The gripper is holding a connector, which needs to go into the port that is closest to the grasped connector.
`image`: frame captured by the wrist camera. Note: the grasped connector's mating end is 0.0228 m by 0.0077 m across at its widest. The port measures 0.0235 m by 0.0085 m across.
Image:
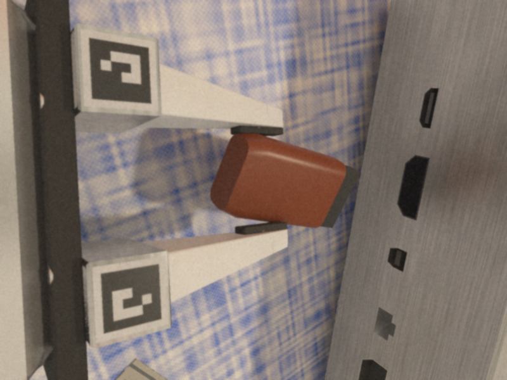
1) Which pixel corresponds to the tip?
(339, 196)
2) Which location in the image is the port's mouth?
(411, 186)
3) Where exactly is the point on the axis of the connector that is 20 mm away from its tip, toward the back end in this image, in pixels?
(300, 187)
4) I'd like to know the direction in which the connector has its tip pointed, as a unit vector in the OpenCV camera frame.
[0.79, 0.16, 0.59]
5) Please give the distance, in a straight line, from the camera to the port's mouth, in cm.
16.1 cm
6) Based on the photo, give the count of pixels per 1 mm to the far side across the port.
2.3
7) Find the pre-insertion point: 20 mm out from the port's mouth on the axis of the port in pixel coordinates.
(378, 189)
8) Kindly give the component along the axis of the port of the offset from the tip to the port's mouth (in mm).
30.2
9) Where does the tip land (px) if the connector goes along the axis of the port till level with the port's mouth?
(390, 191)
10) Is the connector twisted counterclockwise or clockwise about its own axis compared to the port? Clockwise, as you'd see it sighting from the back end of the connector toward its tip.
Clockwise
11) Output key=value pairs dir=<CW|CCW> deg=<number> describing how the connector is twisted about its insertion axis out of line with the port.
dir=CW deg=10.7
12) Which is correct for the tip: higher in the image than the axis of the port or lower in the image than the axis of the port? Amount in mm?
1.3 mm lower
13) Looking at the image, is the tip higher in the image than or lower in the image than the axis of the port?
Lower
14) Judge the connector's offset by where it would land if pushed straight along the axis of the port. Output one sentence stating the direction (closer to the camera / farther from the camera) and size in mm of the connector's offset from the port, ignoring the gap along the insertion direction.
The connector is 9.7 mm farther from the camera.
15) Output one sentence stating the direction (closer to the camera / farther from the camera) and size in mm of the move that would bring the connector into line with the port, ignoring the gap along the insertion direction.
Move it 9.7 mm closer to the camera.
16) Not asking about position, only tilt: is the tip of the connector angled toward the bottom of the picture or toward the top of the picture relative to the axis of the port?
Down
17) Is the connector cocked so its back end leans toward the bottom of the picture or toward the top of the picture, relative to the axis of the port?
Up
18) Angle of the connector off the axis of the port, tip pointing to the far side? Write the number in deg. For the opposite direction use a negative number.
3.6
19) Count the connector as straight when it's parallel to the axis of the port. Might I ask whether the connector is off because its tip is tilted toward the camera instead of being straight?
No
